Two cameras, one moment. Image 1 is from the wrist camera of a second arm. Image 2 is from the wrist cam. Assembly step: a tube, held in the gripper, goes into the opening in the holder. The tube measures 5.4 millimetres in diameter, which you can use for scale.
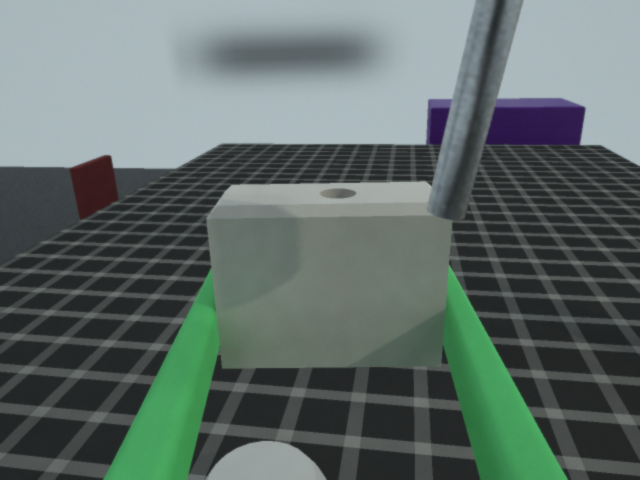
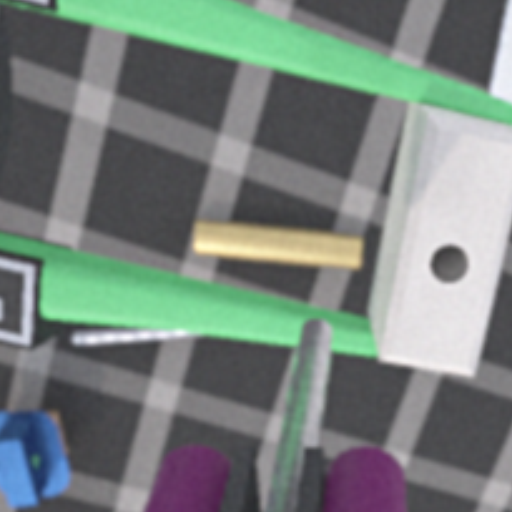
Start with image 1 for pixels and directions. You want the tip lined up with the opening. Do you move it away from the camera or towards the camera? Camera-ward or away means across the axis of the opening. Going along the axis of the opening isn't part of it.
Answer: Away
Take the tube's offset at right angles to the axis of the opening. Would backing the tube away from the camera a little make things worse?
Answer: No
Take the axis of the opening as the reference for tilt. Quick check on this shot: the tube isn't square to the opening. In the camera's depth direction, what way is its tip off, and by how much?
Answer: Away from the camera, 2.4°
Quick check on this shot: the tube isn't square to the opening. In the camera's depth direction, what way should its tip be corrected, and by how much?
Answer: Toward the camera, 2.4°
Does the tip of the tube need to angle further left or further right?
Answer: Further right
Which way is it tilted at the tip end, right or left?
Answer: left
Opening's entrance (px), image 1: (337, 193)
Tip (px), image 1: (445, 212)
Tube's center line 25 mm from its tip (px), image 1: (494, 19)
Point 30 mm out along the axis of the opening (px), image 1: (336, 8)
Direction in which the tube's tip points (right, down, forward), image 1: [-0.13, 0.90, 0.41]
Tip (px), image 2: (316, 333)
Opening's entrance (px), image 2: (449, 264)
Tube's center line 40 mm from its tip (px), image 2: (295, 465)
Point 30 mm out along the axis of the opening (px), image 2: (479, 315)
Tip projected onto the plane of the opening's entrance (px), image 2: (316, 328)
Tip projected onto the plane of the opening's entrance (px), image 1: (444, 229)
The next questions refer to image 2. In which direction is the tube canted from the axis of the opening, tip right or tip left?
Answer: Right
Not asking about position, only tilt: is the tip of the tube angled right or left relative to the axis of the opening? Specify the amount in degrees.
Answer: Right, 7.1°
